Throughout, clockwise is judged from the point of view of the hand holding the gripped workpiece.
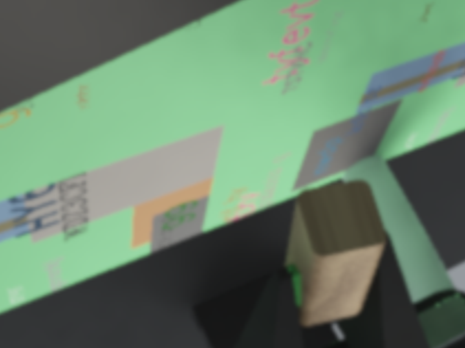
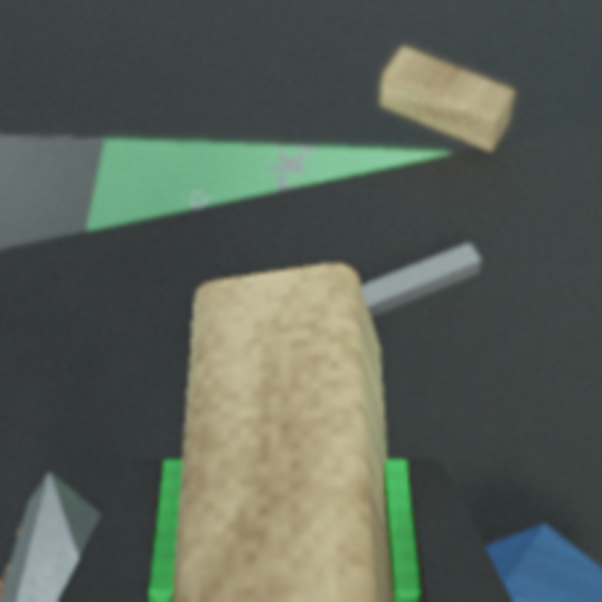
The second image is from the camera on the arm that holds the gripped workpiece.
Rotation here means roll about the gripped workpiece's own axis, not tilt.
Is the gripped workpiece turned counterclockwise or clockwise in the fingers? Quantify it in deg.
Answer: counterclockwise, 13°
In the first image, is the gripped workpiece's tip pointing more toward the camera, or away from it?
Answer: toward
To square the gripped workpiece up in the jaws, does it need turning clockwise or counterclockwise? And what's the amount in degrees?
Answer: clockwise, 13°
